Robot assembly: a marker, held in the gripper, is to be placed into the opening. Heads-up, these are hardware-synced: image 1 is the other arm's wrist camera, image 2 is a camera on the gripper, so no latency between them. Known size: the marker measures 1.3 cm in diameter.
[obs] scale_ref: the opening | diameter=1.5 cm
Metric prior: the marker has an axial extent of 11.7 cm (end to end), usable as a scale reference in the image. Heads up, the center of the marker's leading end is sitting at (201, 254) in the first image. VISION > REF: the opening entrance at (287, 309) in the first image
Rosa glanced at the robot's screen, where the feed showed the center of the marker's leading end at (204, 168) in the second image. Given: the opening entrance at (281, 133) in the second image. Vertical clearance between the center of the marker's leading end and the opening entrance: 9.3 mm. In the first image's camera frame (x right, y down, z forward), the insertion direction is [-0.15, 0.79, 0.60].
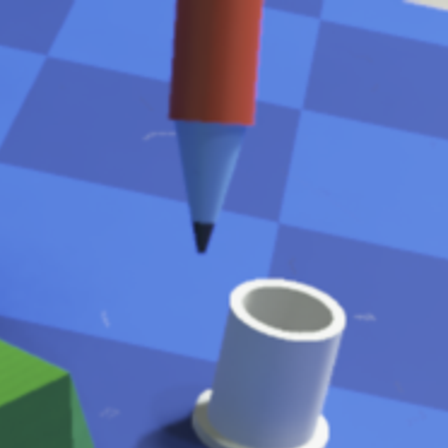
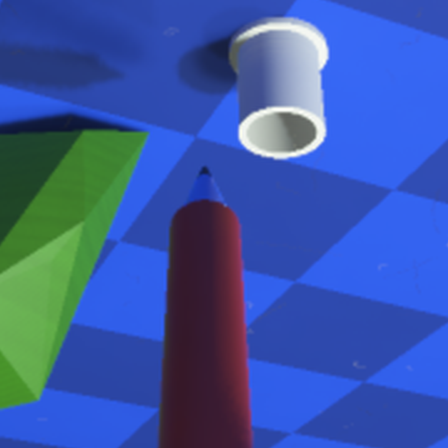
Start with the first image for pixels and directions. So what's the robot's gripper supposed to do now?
Tilt the marker's rear end 8.0° right and 22.2° toward the camera, pivoting on its leading end. Move the marker 15 mm right and 6 mm away from the camera. Then slide it straight in.
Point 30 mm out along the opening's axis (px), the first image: (329, 133)
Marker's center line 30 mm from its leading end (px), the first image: (215, 50)
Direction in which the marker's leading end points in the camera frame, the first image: [-0.06, 0.97, 0.25]
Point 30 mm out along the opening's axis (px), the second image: (288, 266)
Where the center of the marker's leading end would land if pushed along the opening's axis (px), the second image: (205, 130)
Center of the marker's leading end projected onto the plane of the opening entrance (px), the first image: (190, 307)

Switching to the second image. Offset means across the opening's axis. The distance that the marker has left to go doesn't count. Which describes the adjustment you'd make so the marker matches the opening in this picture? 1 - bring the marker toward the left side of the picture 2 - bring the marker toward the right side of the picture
2

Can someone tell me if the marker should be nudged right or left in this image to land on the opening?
It should be nudged right.

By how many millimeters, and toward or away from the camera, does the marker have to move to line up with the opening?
1 mm away from the camera.

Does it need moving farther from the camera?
Yes.

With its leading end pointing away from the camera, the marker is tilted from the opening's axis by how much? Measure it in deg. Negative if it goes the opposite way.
23.4
